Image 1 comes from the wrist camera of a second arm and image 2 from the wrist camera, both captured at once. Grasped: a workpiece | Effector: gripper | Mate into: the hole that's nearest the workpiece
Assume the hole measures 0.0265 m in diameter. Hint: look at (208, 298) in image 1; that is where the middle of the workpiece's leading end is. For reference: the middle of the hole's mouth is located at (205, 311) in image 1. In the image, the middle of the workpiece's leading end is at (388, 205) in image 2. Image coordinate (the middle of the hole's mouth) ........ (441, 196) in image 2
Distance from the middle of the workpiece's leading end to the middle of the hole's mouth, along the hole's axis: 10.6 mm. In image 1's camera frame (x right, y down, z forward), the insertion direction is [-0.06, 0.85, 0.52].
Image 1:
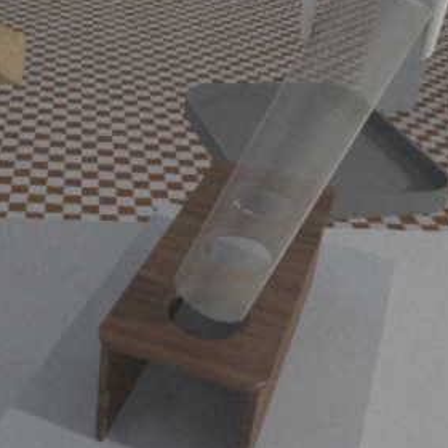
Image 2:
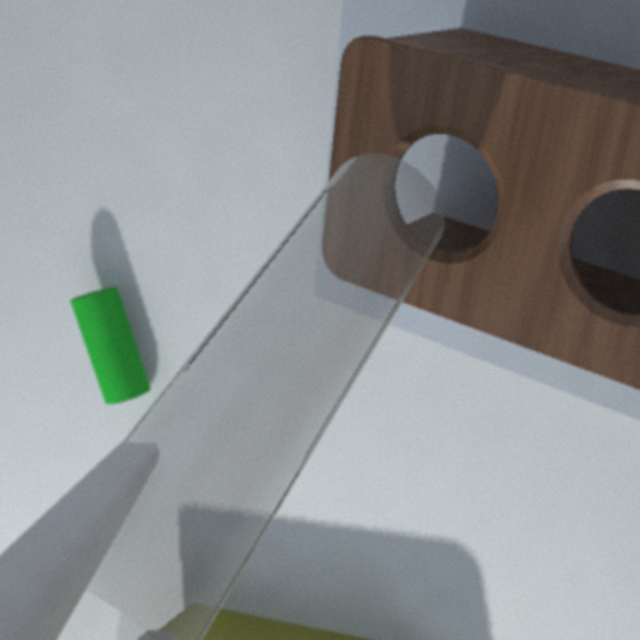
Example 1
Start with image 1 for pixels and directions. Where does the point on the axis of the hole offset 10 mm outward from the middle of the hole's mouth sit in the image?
(209, 287)
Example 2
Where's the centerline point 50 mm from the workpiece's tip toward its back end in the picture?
(283, 171)
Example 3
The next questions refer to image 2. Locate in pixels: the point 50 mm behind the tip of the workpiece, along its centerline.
(285, 355)
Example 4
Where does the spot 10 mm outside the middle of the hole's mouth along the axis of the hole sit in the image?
(418, 205)
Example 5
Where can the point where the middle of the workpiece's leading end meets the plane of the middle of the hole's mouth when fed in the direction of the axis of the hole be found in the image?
(413, 195)
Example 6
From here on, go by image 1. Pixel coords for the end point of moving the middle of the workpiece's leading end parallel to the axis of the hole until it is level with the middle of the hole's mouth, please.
(204, 323)
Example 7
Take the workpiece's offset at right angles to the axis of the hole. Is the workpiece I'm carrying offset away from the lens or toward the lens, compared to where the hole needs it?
It's offset toward the lens.
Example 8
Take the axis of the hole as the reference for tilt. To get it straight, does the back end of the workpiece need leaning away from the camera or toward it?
Toward the camera
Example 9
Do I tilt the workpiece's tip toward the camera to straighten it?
No.
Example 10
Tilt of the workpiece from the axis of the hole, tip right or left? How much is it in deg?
left, 19.5 degrees
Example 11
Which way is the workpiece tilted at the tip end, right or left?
Left
